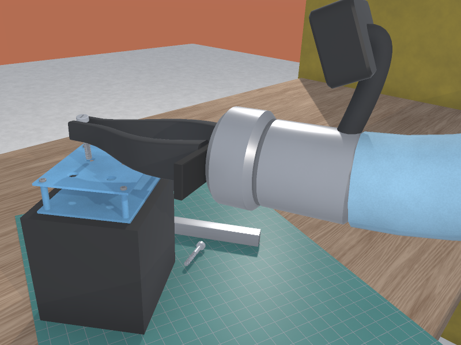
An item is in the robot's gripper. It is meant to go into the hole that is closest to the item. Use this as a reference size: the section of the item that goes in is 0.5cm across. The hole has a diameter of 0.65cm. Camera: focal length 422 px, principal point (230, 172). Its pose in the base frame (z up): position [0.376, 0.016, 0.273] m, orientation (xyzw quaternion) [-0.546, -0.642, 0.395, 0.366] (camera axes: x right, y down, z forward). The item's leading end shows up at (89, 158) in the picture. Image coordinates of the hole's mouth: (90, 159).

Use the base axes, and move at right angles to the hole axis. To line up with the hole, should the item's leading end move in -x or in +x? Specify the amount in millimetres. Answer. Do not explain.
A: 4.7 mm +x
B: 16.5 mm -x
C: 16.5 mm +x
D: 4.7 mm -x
D

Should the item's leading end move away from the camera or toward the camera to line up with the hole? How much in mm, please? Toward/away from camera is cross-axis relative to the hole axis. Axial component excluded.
4.9 mm away

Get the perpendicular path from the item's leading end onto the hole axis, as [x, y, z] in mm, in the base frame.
[-4.7, -1.5, 0.0]

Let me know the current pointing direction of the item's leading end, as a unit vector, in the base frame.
[-0.11, -0.01, -0.99]

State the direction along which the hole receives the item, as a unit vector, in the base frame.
[0.00, 0.00, -1.00]

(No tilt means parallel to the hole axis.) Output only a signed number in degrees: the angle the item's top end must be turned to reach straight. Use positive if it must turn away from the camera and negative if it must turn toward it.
6

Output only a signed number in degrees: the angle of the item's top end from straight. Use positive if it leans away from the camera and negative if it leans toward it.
-6

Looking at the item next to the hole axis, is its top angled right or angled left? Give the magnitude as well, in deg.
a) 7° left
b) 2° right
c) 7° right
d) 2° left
d

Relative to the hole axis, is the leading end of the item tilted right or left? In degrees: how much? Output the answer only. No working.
2° right

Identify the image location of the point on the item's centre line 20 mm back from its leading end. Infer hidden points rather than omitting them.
(85, 136)

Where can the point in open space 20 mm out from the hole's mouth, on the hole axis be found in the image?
(87, 137)

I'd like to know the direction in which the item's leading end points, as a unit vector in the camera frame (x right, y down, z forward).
[-0.03, 0.85, 0.52]

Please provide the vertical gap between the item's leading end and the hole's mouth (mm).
3.2

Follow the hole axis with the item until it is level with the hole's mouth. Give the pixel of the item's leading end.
(89, 161)
